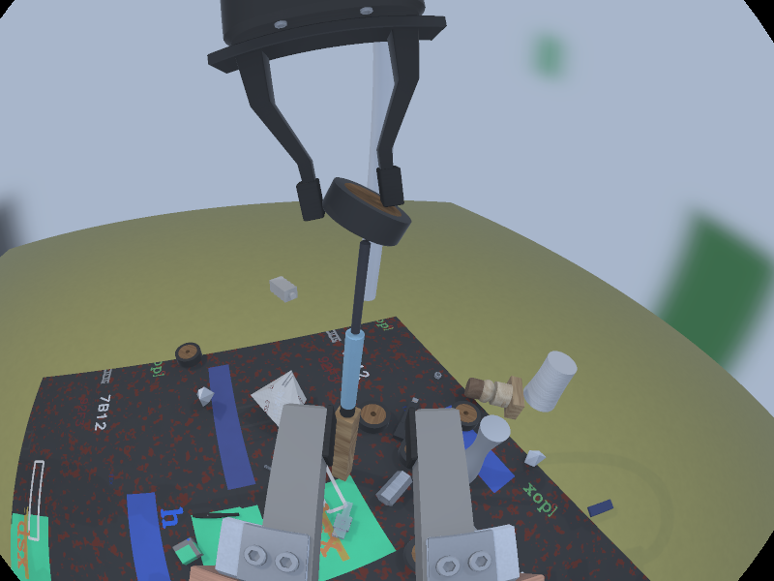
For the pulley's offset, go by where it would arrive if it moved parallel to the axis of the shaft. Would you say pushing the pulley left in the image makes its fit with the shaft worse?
Yes
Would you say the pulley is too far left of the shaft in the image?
Yes
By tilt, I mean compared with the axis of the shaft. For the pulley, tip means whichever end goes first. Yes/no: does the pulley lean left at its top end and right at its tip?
no
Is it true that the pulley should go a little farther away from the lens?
No
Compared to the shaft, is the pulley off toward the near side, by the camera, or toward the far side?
Toward the far side, 4.2 mm.
